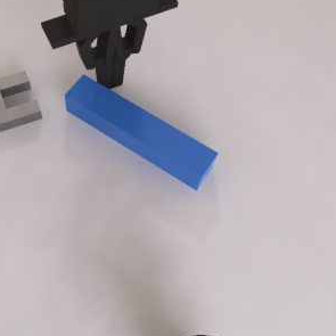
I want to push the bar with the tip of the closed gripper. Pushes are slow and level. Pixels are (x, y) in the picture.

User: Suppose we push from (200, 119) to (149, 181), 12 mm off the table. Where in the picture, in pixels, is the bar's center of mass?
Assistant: (138, 130)

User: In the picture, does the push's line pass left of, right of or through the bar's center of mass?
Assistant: Right of it

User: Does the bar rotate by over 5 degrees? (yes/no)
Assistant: yes
